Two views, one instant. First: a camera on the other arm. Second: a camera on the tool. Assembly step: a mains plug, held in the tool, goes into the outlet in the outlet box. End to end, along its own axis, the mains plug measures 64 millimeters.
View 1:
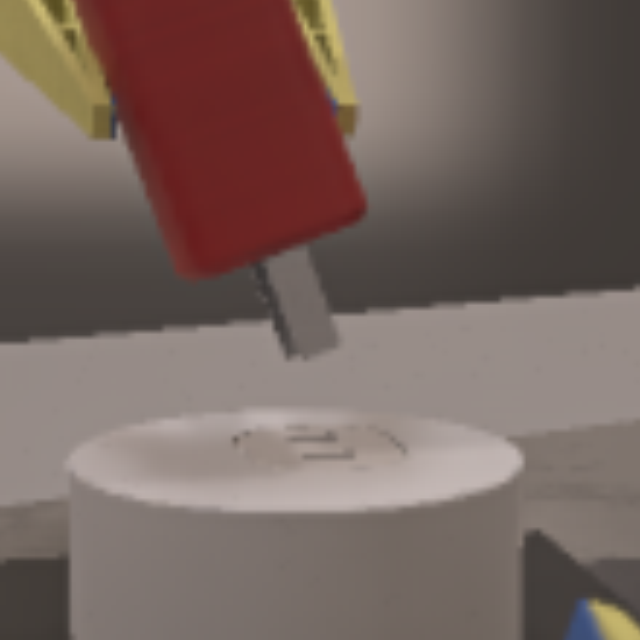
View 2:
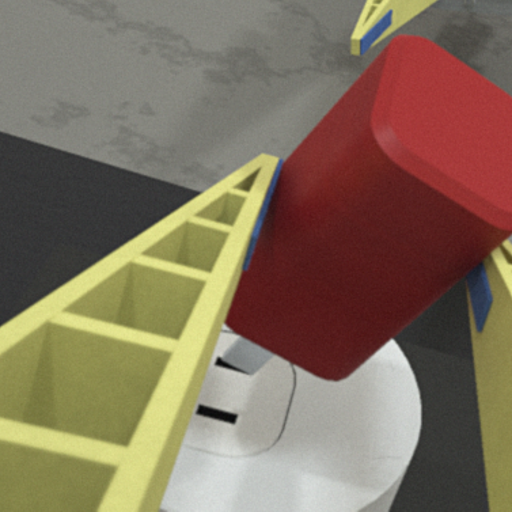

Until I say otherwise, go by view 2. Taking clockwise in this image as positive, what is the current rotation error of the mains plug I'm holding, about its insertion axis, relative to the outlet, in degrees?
-2°

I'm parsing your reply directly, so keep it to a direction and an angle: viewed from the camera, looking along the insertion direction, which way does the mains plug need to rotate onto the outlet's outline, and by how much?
clockwise 2°

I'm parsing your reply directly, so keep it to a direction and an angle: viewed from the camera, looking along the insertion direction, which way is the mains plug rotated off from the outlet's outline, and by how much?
counterclockwise 2°

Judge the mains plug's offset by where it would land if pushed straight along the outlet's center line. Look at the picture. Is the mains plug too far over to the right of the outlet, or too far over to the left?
right

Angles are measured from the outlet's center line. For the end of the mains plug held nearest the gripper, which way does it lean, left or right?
right

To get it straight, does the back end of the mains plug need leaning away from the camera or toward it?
Away from the camera

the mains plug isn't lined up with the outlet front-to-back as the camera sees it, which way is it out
forward, toward the camera
